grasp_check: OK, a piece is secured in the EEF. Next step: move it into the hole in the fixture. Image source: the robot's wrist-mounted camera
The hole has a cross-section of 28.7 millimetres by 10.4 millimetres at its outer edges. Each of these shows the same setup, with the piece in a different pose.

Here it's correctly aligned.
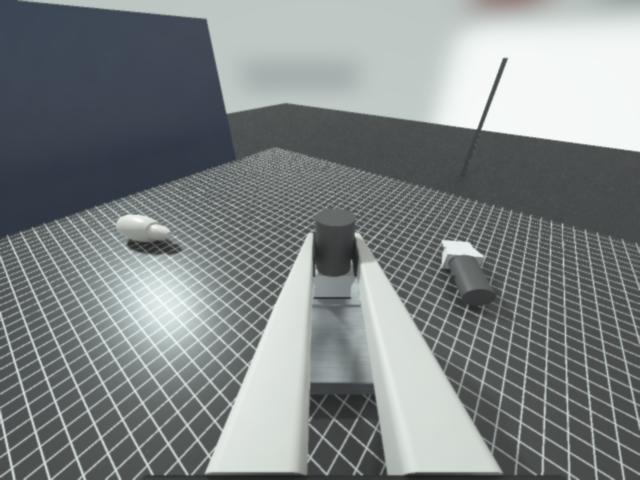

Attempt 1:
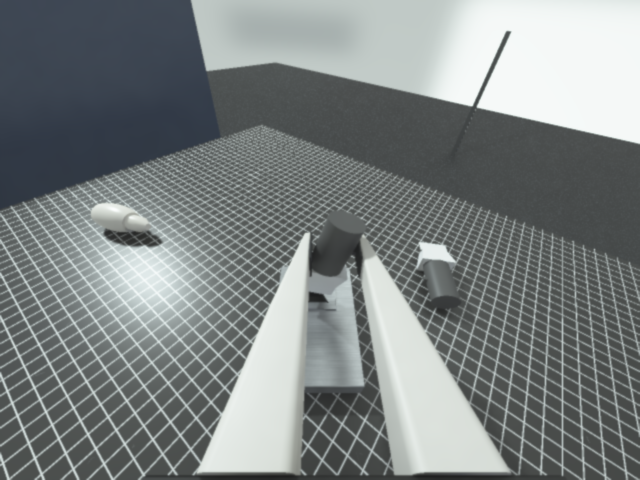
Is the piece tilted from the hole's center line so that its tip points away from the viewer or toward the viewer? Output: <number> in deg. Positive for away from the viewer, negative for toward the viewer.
-1.8

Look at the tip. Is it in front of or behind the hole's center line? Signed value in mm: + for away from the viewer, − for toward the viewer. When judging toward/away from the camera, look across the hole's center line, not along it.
+0.6

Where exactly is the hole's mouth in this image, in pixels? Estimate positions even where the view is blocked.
[310, 296]

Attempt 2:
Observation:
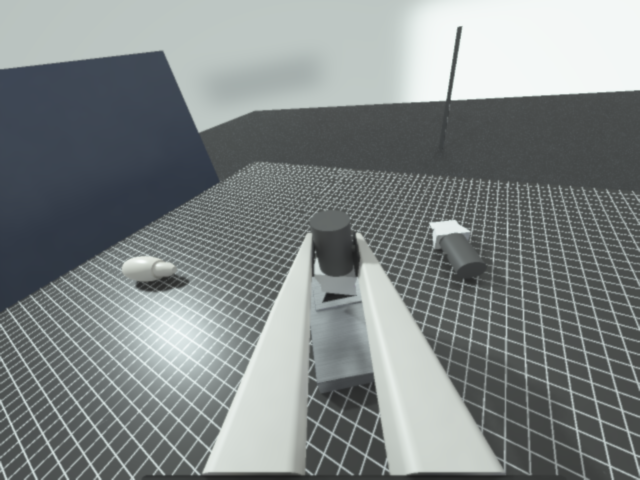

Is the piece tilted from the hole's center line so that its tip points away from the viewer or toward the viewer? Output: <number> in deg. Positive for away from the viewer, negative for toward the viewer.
+3.8

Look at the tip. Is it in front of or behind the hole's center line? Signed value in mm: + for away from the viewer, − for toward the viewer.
-5.0

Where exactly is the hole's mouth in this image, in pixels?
[338, 294]

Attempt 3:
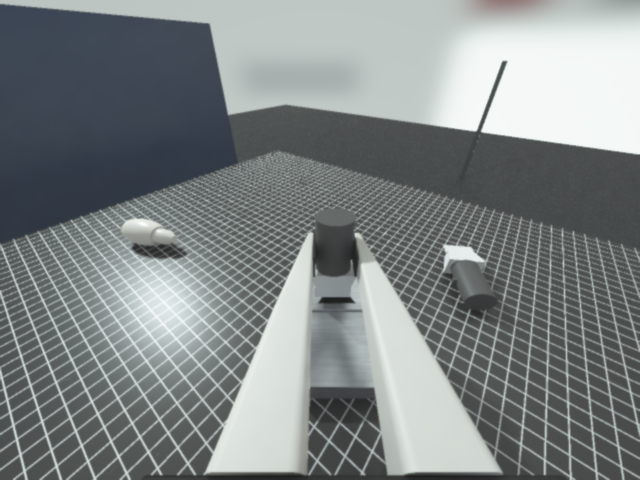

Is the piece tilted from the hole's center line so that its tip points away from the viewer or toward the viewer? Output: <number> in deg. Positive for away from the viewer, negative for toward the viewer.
+0.3

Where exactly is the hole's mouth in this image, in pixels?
[336, 298]

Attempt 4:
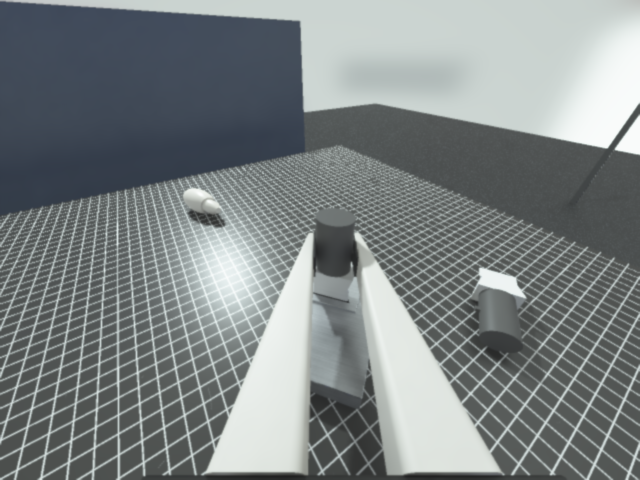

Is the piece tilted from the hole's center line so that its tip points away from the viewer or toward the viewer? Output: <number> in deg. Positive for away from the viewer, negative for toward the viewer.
0.0

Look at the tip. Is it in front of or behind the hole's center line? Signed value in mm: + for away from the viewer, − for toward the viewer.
+0.1

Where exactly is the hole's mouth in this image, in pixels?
[332, 292]

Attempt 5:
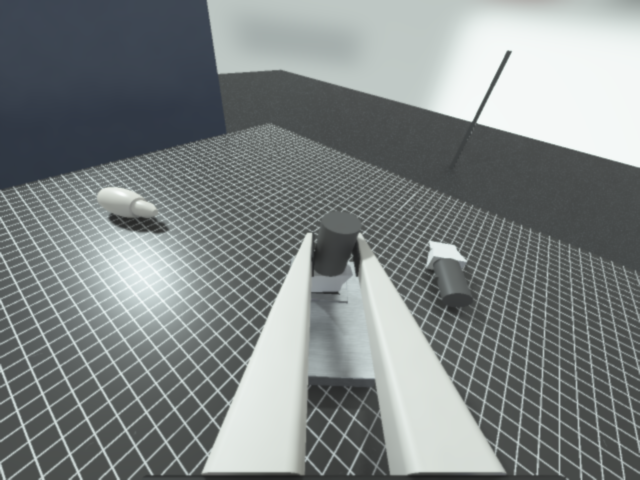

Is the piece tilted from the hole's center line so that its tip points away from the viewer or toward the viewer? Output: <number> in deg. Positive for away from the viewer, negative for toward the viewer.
+2.2

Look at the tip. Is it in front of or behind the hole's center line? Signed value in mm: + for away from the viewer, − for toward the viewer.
+0.2

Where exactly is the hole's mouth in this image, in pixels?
[321, 287]

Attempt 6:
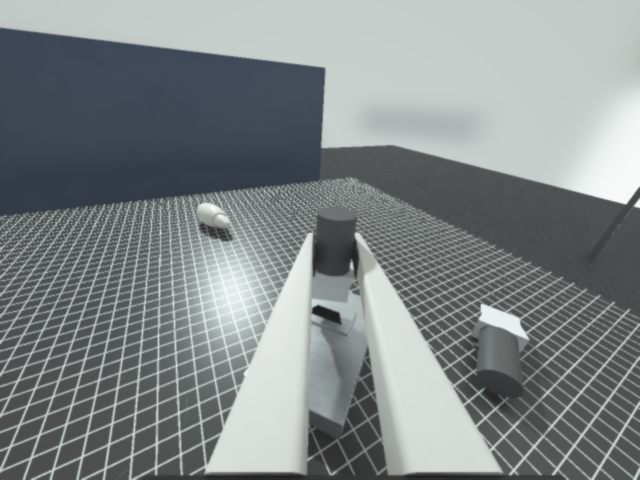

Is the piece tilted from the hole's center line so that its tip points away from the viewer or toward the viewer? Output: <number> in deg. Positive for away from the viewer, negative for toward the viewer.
+0.4

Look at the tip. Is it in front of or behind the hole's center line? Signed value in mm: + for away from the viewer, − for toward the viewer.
+5.0

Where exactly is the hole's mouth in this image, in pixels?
[325, 313]

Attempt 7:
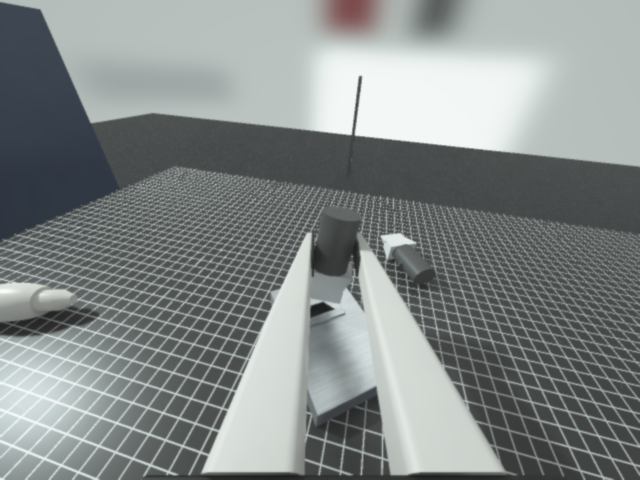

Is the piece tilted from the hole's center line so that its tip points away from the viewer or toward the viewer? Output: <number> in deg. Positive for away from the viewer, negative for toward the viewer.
-5.4

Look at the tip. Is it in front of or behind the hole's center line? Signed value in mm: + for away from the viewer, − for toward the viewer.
+2.6

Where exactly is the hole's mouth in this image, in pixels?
[315, 309]
